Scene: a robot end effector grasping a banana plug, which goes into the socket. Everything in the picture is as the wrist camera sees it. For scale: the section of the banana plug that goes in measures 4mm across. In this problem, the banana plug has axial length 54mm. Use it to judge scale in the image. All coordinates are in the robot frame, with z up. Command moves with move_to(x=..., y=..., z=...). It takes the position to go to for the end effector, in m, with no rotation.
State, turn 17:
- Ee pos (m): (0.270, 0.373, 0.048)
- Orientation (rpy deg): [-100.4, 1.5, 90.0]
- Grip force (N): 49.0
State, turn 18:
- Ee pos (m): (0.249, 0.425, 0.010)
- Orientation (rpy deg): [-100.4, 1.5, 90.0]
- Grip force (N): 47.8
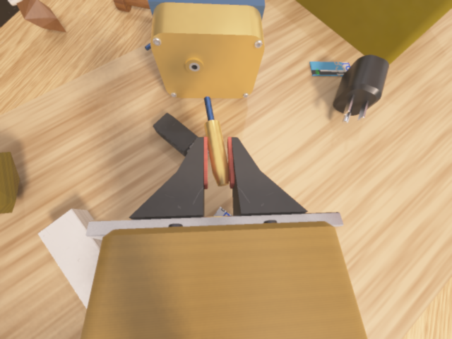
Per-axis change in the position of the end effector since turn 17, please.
(-0.021, 0.052, -0.038)
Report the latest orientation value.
[-100.4, 1.5, 90.0]
